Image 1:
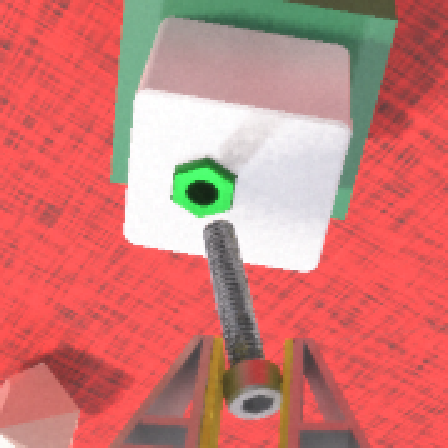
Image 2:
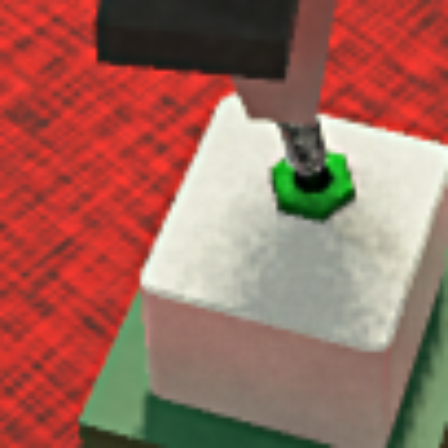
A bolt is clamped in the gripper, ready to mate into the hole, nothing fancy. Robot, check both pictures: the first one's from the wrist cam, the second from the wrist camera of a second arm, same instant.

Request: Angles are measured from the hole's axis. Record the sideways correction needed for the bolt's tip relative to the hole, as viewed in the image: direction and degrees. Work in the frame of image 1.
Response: Right, 15°

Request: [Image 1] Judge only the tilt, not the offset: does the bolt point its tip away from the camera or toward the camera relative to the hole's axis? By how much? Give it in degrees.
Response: Toward, 2°

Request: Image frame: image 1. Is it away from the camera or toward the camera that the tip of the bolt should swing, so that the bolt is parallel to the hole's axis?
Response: Away

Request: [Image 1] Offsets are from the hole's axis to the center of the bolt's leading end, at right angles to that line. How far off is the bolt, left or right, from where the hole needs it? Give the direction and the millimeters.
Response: 4 mm right

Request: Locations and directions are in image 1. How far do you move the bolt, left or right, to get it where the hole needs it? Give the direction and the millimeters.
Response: 4 mm left

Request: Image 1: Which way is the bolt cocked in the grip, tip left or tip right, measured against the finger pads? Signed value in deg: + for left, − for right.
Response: +14

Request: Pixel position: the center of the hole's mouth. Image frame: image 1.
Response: (202, 193)

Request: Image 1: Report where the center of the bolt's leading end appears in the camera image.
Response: (218, 230)

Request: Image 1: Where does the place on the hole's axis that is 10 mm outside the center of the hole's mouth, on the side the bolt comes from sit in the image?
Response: (195, 229)

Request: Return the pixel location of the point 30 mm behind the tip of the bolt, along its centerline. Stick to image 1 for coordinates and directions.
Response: (248, 367)

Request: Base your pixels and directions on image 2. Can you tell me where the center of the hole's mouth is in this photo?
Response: (312, 177)

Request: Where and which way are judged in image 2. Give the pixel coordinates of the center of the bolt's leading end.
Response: (307, 155)

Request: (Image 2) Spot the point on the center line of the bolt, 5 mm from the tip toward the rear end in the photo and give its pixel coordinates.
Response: (303, 140)

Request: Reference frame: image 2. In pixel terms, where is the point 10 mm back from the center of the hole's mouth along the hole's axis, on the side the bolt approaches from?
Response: (312, 133)

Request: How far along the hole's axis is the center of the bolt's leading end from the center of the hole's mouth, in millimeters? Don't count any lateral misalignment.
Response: 10 mm

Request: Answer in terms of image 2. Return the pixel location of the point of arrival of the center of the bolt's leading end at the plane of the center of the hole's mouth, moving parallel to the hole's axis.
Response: (306, 198)

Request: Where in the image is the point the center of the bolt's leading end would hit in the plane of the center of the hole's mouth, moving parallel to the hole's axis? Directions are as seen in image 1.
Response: (224, 195)
